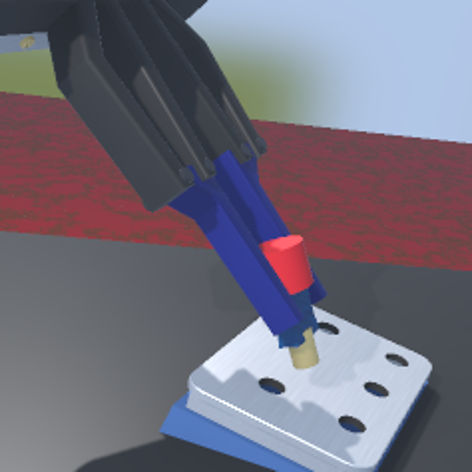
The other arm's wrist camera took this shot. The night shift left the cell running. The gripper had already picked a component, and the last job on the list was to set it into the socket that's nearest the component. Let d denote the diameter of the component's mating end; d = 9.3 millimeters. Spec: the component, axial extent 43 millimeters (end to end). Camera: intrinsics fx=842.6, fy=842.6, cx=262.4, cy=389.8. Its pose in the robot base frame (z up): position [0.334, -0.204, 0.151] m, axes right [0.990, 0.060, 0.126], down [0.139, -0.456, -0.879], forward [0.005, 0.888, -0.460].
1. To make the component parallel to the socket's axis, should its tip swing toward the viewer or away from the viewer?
Away
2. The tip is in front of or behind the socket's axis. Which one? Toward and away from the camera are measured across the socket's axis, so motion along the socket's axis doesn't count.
Behind
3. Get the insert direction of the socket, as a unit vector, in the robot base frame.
[-0.16, 0.06, -0.99]
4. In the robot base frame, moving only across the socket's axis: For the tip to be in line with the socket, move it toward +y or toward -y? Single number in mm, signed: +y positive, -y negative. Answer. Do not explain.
-2
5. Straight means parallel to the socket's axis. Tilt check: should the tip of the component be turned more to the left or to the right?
left
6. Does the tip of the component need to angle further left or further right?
Further left
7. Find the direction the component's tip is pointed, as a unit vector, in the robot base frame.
[0.38, -0.06, -0.92]
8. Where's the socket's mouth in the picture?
(272, 385)
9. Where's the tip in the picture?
(306, 363)
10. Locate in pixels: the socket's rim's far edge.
(274, 379)
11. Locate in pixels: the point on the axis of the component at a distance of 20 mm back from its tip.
(292, 310)
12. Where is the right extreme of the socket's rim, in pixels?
(285, 390)
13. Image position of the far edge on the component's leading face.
(308, 358)
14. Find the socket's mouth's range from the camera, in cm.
29.4 cm
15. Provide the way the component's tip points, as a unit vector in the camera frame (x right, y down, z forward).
[0.26, 0.89, 0.37]
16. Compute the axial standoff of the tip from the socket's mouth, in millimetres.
11 mm
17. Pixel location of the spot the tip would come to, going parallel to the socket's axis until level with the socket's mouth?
(297, 389)
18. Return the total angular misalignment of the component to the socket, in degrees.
32°
